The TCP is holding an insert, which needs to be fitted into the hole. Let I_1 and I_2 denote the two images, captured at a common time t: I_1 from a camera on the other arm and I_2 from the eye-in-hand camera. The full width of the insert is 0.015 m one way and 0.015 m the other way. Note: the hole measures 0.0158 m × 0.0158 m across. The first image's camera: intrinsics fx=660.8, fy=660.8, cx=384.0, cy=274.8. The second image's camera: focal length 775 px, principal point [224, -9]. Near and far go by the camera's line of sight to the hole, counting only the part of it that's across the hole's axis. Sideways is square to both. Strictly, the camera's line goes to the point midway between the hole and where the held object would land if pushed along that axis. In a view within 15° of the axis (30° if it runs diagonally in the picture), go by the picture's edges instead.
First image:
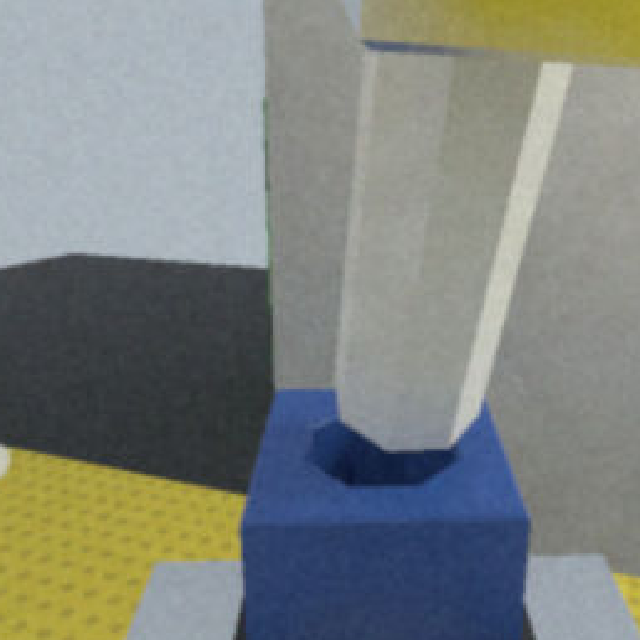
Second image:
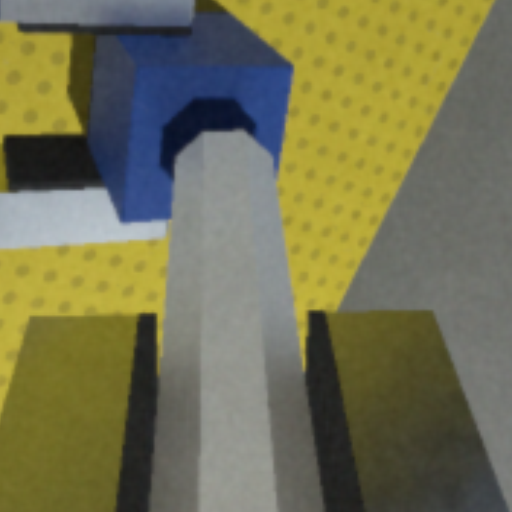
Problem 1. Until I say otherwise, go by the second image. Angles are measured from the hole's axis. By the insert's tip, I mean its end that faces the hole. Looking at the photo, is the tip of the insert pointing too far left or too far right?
It's pointing too far right.

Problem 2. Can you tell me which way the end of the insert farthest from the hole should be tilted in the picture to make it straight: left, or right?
Right

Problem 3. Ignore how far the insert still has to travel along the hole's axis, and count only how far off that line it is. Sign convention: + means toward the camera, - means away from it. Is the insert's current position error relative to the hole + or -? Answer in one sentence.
The error is -.

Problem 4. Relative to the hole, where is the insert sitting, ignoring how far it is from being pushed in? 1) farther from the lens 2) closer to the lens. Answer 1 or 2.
1
